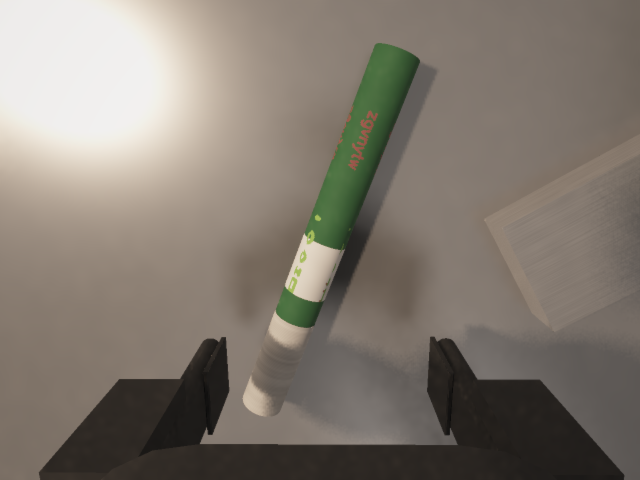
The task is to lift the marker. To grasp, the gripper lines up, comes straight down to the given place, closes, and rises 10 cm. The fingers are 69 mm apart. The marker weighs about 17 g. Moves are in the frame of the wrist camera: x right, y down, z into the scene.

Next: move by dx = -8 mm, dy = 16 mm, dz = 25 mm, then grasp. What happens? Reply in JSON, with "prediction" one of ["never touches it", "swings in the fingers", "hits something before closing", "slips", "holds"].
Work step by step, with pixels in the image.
Open fingertips: [221, 384] and [391, 384]
Their height above the table: 6 mm
Way in: clear.
The fingers overlap it by 10 mm from their tips.
Width at the pads: 20 mm
Once gripped, the pads press on it head-on.
Weight: about 17 g
Center of mass: [322, 246], 62 mm horizontally from the middle of where it's gripped
The pads can hold that.
Answer: {"prediction": "holds"}

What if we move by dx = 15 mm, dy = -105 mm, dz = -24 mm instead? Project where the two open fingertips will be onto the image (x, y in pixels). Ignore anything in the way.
[262, 26] and [503, 22]

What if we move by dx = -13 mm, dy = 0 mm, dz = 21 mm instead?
[206, 348] and [381, 348]
